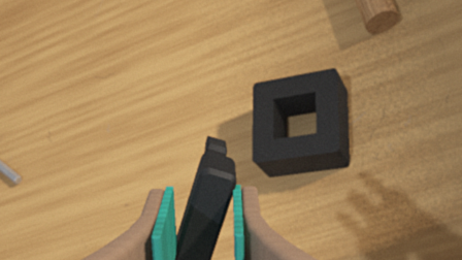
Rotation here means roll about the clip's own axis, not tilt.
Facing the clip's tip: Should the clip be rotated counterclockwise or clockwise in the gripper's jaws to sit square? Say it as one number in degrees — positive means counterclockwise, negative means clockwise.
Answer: -19.0
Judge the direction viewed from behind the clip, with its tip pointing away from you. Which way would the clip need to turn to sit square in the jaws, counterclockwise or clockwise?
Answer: Counterclockwise
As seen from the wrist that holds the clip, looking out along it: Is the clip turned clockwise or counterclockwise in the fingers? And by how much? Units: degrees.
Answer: Clockwise, 19.0°
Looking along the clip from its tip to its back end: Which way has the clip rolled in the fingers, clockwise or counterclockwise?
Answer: Counterclockwise
